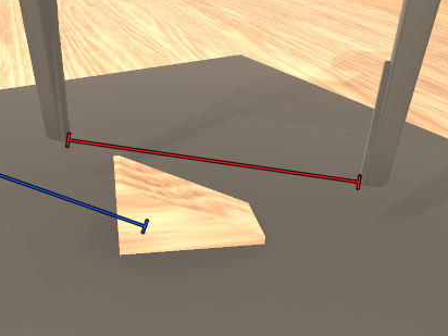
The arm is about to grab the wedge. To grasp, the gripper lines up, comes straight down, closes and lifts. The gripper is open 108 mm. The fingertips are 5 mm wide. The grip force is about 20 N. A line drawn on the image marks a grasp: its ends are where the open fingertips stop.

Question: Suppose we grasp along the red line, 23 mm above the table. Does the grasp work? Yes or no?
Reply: No
